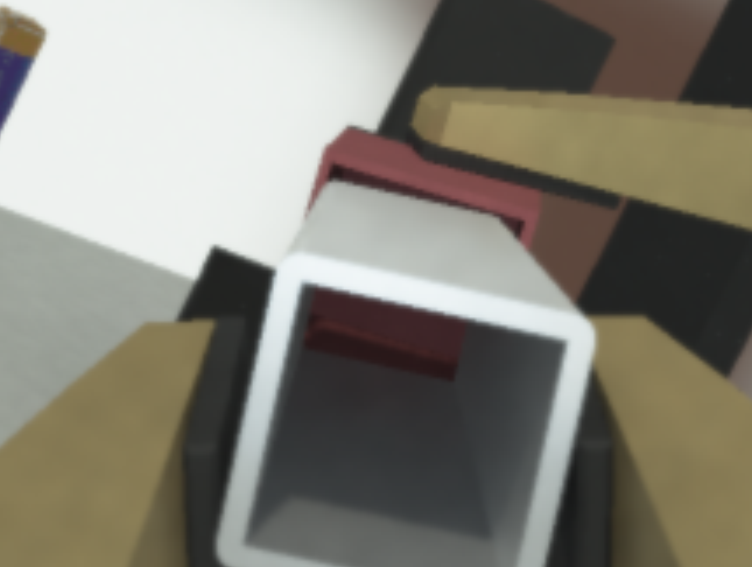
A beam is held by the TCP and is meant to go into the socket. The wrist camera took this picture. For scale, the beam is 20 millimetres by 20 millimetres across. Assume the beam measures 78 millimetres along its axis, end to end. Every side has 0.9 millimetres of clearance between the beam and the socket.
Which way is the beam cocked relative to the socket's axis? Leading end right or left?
Left
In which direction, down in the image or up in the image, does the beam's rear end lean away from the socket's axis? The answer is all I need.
Up
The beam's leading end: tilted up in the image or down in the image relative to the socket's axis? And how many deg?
Down, 5°
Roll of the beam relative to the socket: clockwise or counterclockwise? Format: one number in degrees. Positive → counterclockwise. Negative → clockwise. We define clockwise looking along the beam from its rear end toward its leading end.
4
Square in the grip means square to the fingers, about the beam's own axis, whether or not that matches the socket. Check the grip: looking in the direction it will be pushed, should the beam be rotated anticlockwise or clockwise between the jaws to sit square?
It should be rotated anticlockwise between the jaws.
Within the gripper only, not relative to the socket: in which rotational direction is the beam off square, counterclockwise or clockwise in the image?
Clockwise
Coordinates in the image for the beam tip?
[394, 288]
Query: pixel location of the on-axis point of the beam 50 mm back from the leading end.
[400, 366]
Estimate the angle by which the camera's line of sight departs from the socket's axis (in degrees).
13°
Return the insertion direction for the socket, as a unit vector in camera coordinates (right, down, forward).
[0.11, -0.11, 0.99]
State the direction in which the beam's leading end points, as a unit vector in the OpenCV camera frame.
[0.01, -0.03, 1.00]
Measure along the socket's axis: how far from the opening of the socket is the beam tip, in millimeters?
Unclear when looking along the axis: about 0 to 13 mm. A look from the side would settle it.
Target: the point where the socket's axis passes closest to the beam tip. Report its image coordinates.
[398, 290]
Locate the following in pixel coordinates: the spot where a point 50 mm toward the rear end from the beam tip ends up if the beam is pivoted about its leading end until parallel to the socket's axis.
[337, 419]
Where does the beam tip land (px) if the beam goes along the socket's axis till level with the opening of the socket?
[396, 284]
